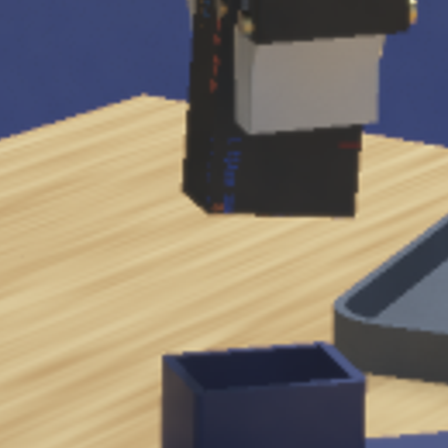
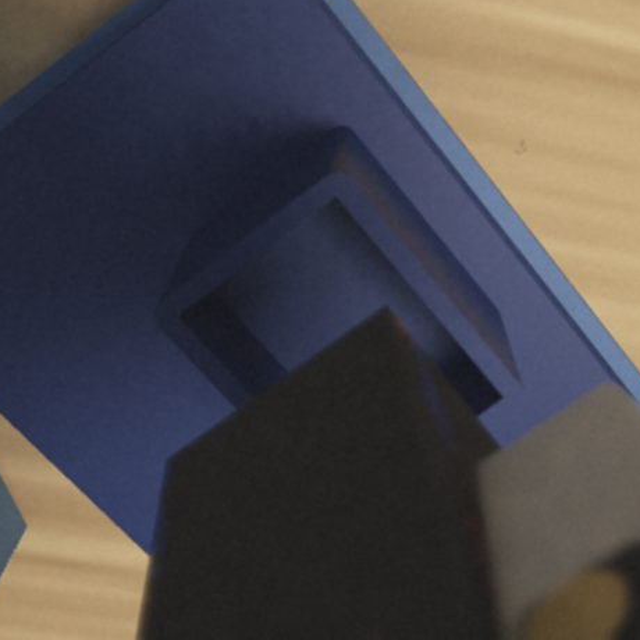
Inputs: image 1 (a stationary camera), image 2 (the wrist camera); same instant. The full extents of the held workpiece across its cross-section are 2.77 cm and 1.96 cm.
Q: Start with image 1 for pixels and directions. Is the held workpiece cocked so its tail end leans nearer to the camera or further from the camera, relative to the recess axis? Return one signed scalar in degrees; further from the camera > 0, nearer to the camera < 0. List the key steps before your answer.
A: If it were straight, the held workpiece would be seen about 75° from end-on
It's seen about 79° from end-on
Its tail end leans 79 - 75 = 4° further from the camera, so its leading end points nearer to the camera
So: 4

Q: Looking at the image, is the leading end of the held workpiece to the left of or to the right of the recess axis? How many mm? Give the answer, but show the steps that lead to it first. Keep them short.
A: Leading end at (267, 205), recess at (263, 367)
Gap along the axis ≈ 29.9 mm
Pushed straight in, it lands at (264, 360)
Its miss has a component of 1.5 px to the right
Scale that way ≈ 5.42 px/mm
Offset = 1.5 / 5.42 = 0.3 mm
So: right, 0.3 mm

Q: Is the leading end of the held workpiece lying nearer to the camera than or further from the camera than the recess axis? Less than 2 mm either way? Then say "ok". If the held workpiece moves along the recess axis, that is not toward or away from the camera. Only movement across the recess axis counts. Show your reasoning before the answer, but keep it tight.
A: Image 1: leading end at (267, 205), recess at (263, 367)
Image 2: leading end at (387, 505), recess at (345, 358)
Let g be the gap along the axis, d the offset away from image 1's camera, and s the offset to the right in image 1
s ≈ 0.3 mm
In image 1 it looks 29.6 mm out along the axis: 0.95 g + 0.31 d = 29.6
In image 2 it looks 3.7 mm across the axis (right is positive): 0.92 d + 0.4 s = 3.7
Solving: g = 29.9 mm, d = 3.9 mm
So: further

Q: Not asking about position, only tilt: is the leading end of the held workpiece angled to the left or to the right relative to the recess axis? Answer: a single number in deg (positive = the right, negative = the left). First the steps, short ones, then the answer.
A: Leading end at (267, 205)
10 mm back along its center line: (271, 151)
If it were straight, that would be at (268, 152)
The difference has a component of 3.3 px to the right
At about 5.51 px/mm, that's 3.3 / 5.51 = 0.6 mm
Its tail end leans asin(0.6 / 10) = 3° that way, so its leading end points to the left
So: -3

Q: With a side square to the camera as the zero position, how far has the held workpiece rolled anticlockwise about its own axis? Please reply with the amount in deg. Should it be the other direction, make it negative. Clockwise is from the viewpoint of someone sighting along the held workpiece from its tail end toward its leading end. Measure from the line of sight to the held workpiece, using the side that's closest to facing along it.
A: 16

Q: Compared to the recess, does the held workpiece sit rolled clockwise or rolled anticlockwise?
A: clockwise

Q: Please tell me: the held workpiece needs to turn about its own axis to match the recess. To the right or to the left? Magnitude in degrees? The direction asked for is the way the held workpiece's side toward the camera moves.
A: right, 2°
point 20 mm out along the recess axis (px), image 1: (265, 263)
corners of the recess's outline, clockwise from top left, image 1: (173, 356), (319, 345), (353, 377), (204, 390)
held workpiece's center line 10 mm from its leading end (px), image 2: (401, 589)
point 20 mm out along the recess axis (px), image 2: (341, 455)
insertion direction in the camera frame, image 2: [-0.11, -0.29, 0.95]
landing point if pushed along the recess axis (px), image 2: (381, 347)
